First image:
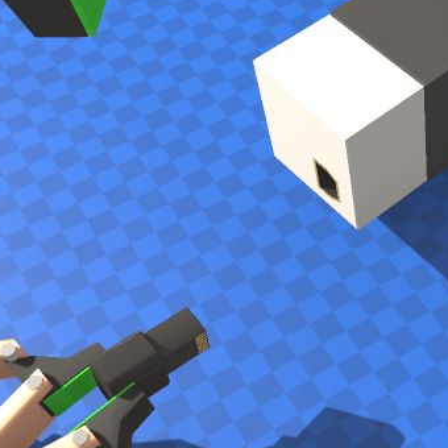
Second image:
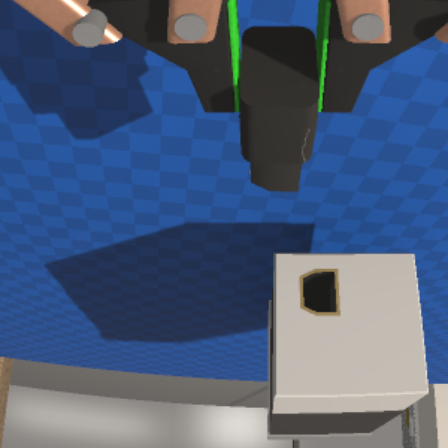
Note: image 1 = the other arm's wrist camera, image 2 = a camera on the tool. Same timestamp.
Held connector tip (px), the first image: [198, 328]
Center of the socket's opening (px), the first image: [327, 182]
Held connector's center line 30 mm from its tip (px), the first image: [113, 383]
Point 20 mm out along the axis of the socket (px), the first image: [281, 214]
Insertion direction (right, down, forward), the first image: [0.71, -0.56, 0.42]
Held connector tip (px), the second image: [274, 164]
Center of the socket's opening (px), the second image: [319, 291]
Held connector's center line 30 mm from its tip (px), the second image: [278, 75]
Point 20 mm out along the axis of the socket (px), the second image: [325, 266]
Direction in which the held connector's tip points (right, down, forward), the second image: [0.01, 0.40, 0.91]
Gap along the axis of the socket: 65.6 mm
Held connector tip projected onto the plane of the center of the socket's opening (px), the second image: [271, 282]
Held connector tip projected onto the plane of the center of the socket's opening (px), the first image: [357, 214]
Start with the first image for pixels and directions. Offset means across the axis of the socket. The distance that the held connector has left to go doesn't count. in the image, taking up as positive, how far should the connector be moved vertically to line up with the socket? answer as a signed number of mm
+14.8 mm
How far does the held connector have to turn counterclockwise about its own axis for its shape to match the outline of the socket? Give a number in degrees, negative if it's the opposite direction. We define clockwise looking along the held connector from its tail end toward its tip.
0
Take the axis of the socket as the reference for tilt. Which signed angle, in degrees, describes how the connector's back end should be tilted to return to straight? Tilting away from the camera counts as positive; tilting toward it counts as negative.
+4°
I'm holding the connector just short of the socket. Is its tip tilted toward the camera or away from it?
Away from the camera.
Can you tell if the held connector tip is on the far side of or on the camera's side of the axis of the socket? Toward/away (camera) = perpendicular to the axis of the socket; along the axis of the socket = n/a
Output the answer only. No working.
Camera's side
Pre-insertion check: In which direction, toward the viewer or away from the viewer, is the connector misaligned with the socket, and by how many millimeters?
Toward the viewer, 5.7 mm
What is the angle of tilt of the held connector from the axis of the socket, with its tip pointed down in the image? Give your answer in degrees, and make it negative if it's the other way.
4
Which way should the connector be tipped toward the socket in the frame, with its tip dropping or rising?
rising
